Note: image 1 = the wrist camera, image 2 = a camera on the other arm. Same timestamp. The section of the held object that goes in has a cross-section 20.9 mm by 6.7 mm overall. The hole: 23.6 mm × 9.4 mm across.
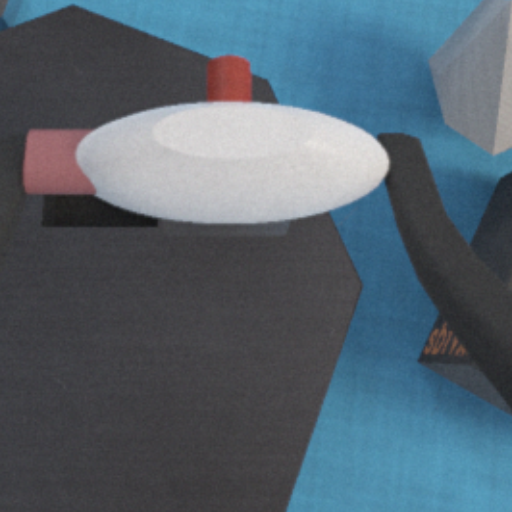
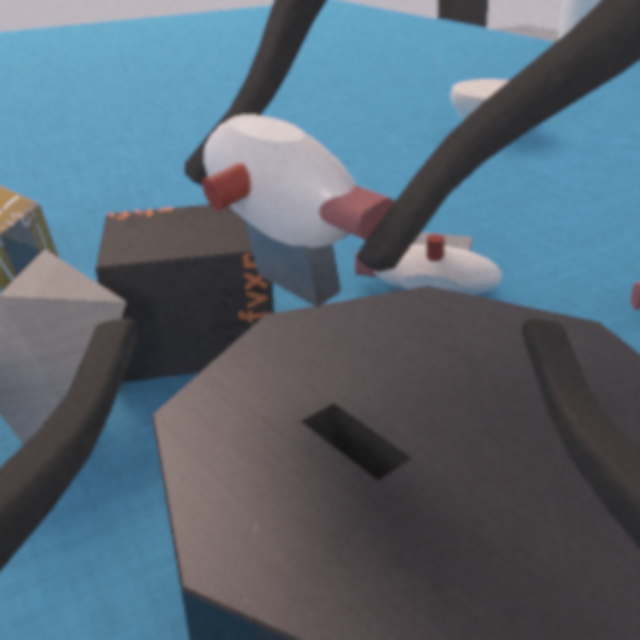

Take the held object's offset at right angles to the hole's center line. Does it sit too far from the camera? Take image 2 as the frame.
Yes.
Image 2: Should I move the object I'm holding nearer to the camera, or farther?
I should move it nearer.
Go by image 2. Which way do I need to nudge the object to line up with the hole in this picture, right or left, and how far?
Right, 10.6 mm
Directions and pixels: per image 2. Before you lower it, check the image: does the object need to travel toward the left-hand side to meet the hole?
No
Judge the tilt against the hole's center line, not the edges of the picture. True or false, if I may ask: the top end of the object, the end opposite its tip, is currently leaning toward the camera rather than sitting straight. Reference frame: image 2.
True
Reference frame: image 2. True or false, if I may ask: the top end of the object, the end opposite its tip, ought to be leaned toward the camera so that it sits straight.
False
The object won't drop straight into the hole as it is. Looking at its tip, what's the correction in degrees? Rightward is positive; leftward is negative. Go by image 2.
-8°
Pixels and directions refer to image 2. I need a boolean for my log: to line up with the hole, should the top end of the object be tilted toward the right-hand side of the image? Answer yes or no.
yes
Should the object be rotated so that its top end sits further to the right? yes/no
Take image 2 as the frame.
yes
